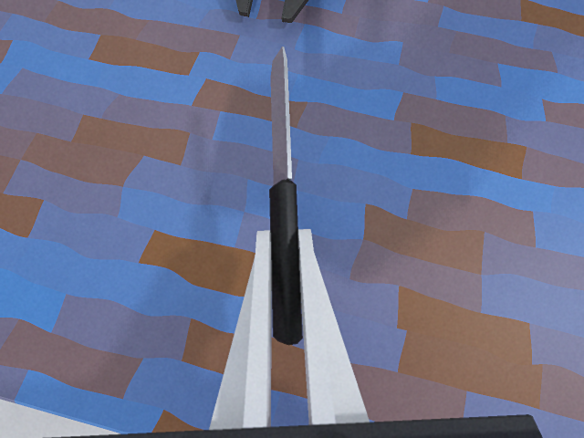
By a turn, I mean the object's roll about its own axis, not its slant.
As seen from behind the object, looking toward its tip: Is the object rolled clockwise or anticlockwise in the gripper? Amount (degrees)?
28° clockwise
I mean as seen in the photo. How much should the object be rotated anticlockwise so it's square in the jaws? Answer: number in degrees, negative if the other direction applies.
28
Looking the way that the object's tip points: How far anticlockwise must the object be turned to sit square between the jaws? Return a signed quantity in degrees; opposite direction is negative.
28
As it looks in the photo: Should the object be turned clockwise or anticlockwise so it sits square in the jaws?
anticlockwise
